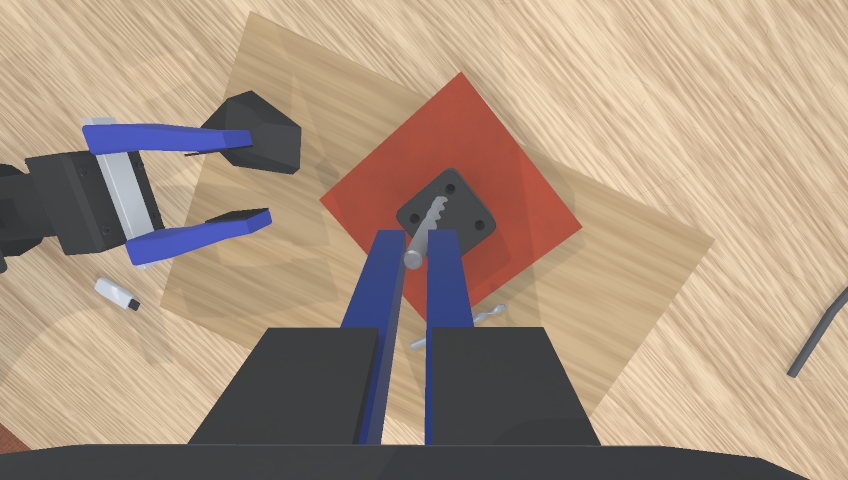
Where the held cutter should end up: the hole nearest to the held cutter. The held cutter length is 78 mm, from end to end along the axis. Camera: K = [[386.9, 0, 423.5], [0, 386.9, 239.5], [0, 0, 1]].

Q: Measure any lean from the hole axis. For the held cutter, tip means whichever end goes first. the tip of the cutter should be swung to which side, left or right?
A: left
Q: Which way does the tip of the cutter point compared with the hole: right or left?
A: Right
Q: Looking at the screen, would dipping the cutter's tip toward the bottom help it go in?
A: Yes
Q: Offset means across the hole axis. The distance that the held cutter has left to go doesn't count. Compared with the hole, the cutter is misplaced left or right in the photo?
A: Left
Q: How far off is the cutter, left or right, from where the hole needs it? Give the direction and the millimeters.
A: 2.7 mm left
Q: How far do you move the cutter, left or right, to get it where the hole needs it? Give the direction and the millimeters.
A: 2.7 mm right
